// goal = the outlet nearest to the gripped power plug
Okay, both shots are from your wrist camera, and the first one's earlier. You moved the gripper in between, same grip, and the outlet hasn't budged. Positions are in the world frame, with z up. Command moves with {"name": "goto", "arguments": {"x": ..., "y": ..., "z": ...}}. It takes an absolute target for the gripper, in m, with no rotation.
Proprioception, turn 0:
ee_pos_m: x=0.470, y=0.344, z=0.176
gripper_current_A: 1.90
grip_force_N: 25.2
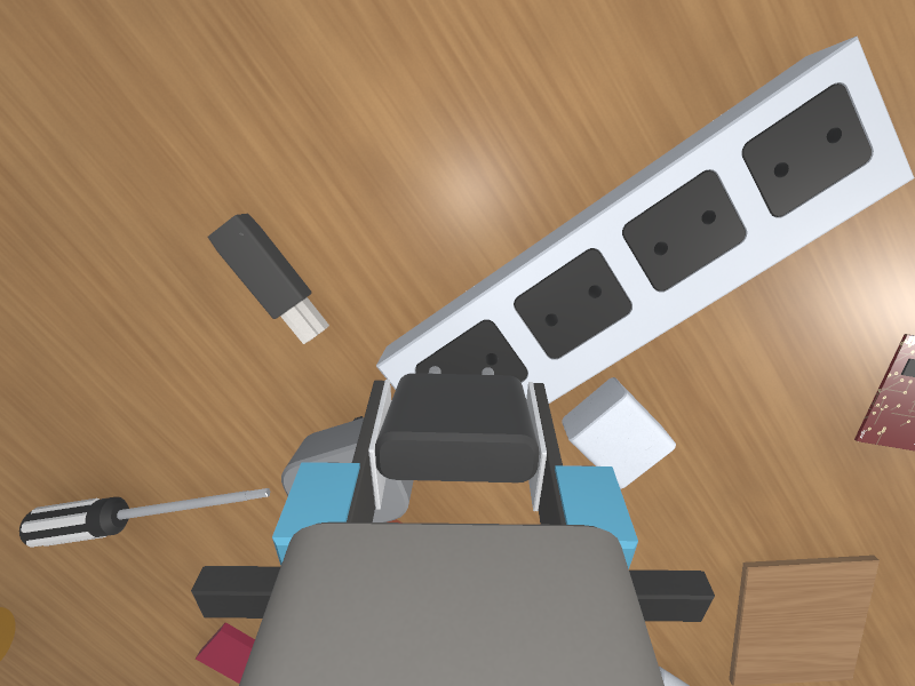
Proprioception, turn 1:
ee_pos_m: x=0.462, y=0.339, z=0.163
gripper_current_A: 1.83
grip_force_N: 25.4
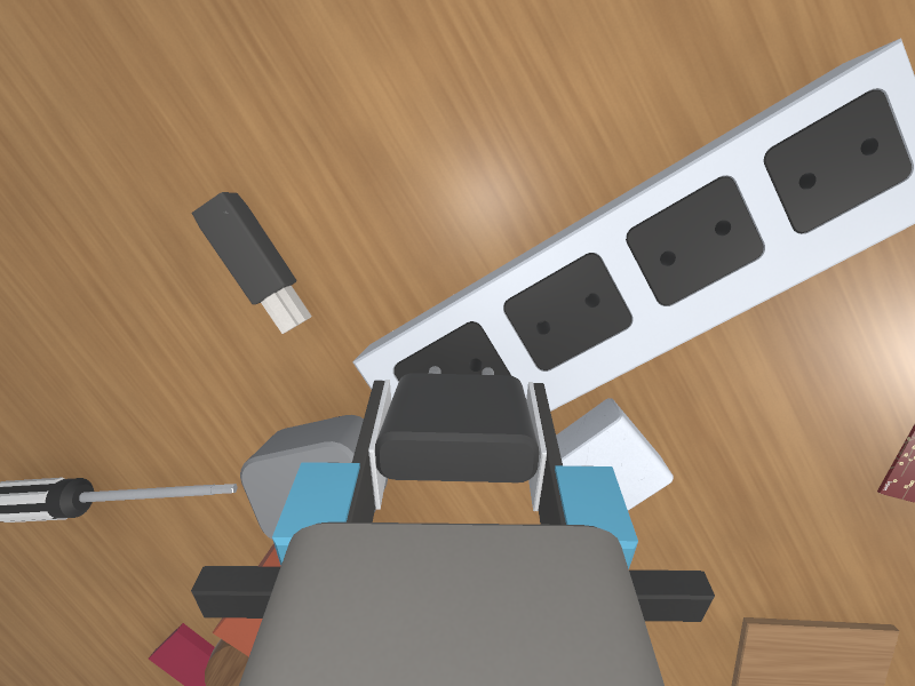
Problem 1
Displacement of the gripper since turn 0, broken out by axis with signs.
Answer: x=-0.008, y=-0.005, z=-0.013
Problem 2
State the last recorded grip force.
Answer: 25.4 N
